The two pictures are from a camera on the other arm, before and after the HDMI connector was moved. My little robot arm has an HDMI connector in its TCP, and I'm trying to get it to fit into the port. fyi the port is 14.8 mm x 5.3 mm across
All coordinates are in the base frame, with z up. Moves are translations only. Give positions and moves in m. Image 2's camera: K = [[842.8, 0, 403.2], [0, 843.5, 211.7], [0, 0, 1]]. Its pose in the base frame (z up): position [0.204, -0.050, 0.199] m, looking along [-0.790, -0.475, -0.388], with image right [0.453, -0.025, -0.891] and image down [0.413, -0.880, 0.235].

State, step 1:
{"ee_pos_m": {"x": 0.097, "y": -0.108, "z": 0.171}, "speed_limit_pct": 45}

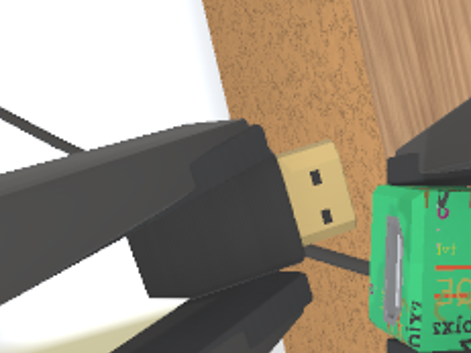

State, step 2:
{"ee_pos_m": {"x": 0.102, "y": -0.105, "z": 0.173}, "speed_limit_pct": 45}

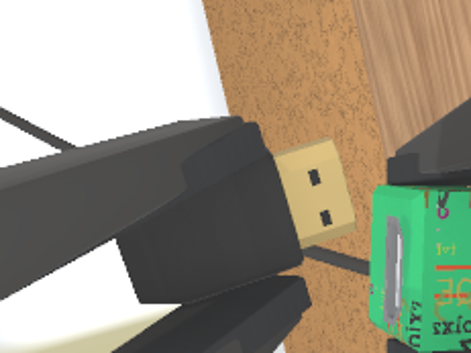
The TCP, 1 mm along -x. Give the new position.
{"x": 0.101, "y": -0.105, "z": 0.173}
